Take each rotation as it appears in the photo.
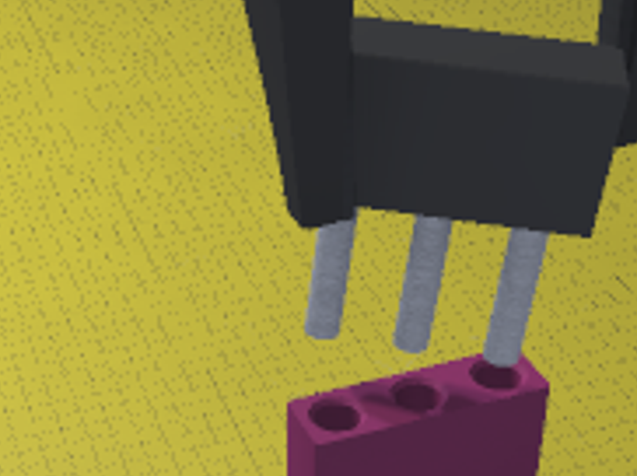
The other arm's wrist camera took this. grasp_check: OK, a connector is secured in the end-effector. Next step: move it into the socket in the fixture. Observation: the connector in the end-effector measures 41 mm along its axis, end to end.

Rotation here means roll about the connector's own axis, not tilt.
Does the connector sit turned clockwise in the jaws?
yes
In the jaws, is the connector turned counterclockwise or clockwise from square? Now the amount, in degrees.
28.9° clockwise
